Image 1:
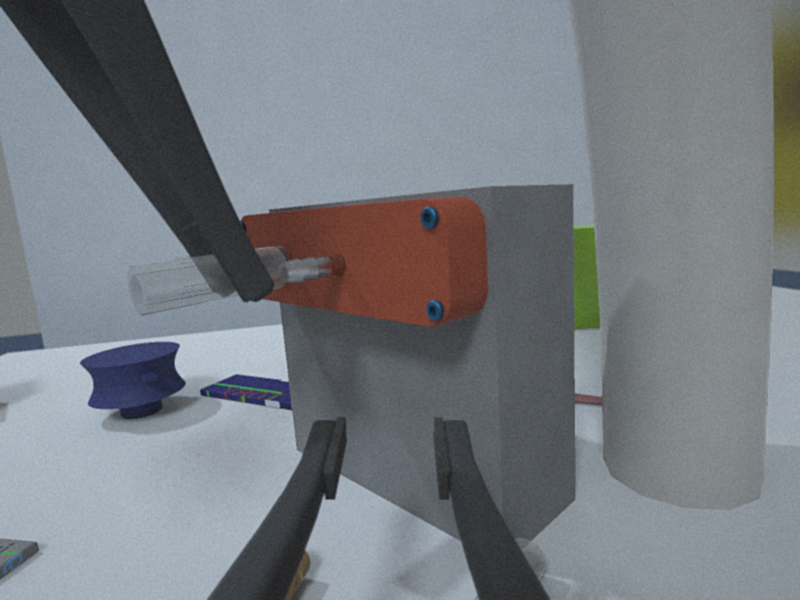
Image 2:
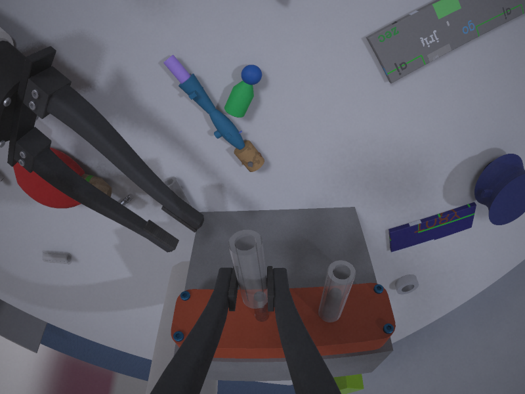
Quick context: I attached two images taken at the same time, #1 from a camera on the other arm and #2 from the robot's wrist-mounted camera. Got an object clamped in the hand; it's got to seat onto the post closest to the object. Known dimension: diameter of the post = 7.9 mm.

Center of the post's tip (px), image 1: (283, 272)
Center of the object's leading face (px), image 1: (276, 267)
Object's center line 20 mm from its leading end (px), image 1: (215, 277)
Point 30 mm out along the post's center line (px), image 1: (189, 287)
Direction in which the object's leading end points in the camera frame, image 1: [0.69, -0.20, 0.70]
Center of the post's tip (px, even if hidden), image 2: (259, 296)
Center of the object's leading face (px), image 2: (255, 297)
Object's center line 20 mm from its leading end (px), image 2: (251, 274)
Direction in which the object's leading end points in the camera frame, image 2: [0.08, 0.76, 0.64]
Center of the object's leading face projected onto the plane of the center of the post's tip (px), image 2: (256, 300)
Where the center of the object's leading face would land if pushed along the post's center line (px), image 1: (285, 265)
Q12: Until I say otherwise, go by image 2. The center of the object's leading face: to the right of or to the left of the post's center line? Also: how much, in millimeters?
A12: 2.1 mm left
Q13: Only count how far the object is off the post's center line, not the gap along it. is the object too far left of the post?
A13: yes
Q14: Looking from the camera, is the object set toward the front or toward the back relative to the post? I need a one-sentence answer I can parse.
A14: It is set toward the front.
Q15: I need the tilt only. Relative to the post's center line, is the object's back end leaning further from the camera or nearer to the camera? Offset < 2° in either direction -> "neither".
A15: neither
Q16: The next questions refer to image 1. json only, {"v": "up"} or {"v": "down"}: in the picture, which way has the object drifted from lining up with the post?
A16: {"v": "up"}
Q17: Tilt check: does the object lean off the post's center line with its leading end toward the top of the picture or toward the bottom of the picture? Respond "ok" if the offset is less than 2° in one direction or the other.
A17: ok
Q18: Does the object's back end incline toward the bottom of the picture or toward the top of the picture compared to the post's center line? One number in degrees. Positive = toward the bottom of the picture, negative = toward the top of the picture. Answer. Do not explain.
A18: 1
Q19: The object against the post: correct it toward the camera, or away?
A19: away
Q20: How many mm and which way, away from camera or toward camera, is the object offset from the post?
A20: 2.1 mm toward the camera.
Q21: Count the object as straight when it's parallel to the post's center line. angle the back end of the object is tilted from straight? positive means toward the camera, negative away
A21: +2°
